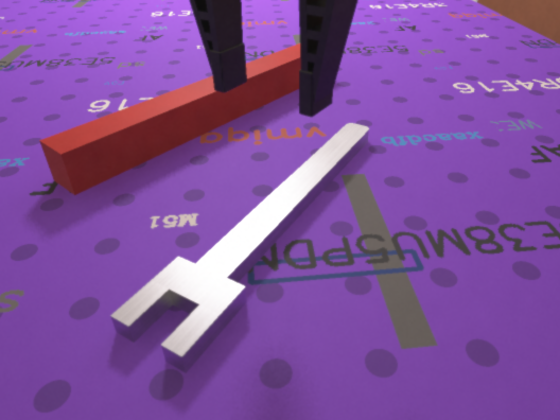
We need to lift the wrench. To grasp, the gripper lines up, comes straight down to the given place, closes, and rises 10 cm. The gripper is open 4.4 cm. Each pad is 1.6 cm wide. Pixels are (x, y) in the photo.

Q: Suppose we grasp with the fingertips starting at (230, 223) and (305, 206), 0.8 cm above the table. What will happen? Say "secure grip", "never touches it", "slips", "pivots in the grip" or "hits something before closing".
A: hits something before closing
